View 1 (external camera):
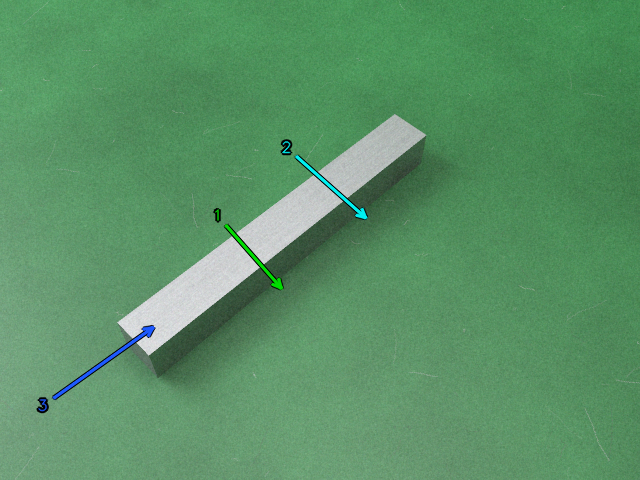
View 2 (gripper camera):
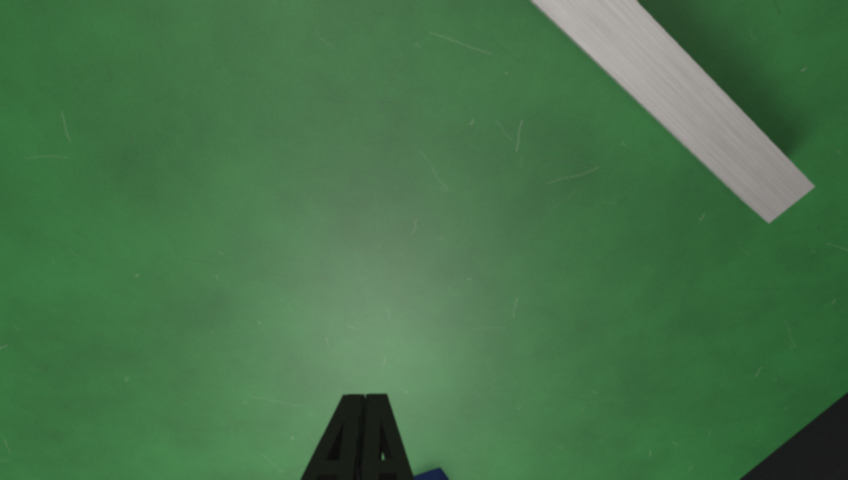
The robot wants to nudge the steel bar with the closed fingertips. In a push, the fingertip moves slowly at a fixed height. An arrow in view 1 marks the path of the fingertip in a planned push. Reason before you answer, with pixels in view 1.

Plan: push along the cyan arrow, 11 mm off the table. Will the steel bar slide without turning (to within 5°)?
Center of mass: (288, 233)
Path: (296, 156) to (365, 217)
Looking along the push, its line passes 39 mm left of the center of mass.
Pushing on the left turns it clockwise.
Answer: No.
